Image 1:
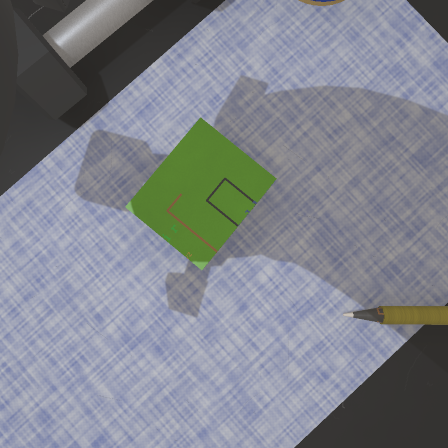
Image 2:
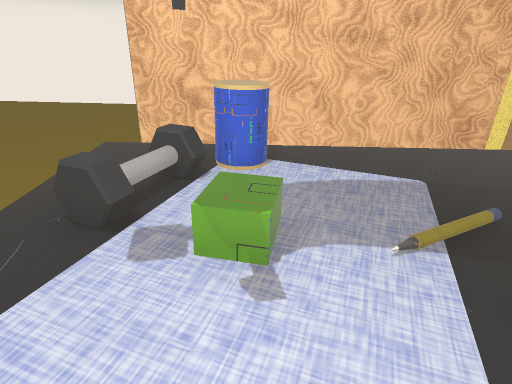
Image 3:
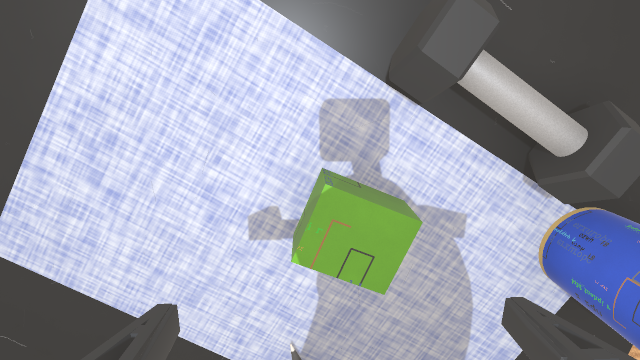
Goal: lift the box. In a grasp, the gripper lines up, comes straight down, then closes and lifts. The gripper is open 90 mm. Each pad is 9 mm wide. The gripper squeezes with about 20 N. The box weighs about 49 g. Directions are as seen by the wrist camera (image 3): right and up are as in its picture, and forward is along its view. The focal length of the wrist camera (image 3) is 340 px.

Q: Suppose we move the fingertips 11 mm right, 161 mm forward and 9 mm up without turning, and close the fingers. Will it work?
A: No
